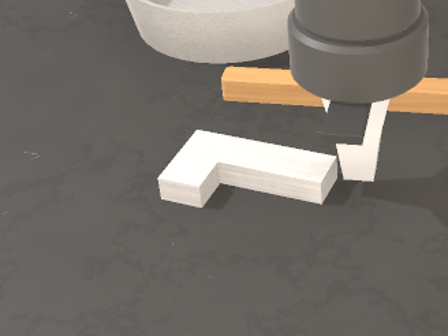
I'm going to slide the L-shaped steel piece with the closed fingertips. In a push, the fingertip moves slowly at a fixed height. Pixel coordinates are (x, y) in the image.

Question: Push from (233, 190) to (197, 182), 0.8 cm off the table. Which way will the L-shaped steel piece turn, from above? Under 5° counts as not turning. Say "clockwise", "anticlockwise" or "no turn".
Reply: clockwise
